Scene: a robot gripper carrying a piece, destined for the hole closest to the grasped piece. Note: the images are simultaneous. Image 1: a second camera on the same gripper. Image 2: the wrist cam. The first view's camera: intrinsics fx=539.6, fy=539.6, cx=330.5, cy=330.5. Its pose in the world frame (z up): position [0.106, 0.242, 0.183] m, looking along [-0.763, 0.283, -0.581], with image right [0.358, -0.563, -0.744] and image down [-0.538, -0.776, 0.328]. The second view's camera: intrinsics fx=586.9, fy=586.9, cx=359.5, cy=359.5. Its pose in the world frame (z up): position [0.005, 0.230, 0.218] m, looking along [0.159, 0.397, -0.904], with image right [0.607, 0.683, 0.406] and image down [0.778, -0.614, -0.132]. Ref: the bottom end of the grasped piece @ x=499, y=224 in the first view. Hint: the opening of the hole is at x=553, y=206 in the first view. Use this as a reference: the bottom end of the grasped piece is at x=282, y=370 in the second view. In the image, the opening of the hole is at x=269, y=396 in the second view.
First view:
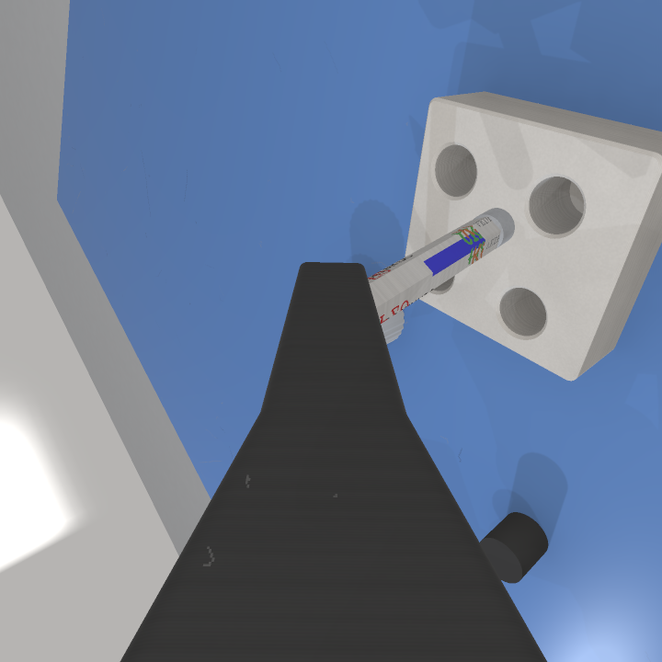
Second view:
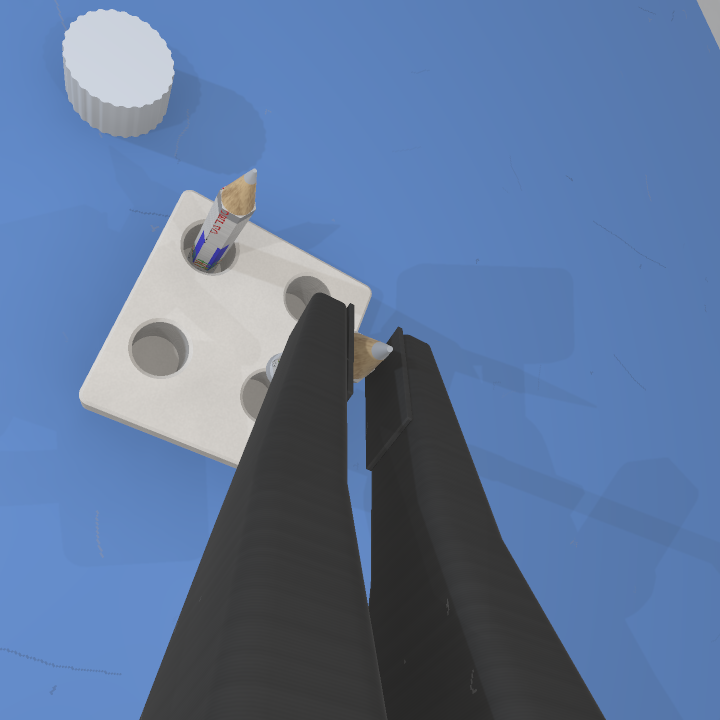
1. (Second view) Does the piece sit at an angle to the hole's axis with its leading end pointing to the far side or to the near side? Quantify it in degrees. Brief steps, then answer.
If it were straight, the piece would be seen about 18° from end-on
It's seen about 12° from end-on
Its rear end leans 18 - 12 = 6° to the near side, so its leading end points to the far side
Answer: far side, 6°
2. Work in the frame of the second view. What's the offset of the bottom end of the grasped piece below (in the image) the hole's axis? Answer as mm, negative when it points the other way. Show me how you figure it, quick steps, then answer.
Leading end at x=282, y=370, hole at x=269, y=396
Gap along the axis ≈ 18.8 mm
Pushed straight in, it lands at x=266, y=377
Its miss has a component of 19.3 px toward the top of the picture
Scale that way ≈ 3.01 px/mm
Offset = 19.3 / 3.01 = 6.4 mm
Answer: -6.4
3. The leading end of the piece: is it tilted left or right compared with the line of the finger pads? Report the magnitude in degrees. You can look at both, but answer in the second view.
0°
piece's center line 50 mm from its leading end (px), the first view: x=394, y=288
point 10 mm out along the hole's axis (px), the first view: x=535, y=213
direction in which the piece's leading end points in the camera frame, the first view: [0.67, -0.41, 0.61]
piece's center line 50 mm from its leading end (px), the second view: x=328, y=361
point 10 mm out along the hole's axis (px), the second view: x=277, y=394
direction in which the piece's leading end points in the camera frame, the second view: [-0.33, 0.06, 0.94]
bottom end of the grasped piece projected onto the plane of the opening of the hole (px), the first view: x=533, y=211
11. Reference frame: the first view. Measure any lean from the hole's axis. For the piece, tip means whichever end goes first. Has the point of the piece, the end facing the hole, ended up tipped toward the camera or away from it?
Away from it
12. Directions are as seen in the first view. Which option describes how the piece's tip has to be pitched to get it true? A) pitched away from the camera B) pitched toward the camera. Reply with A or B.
B
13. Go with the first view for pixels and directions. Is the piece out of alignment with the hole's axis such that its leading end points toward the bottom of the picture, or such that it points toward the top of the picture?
up
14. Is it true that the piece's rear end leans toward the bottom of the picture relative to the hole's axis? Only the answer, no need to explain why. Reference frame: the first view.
yes
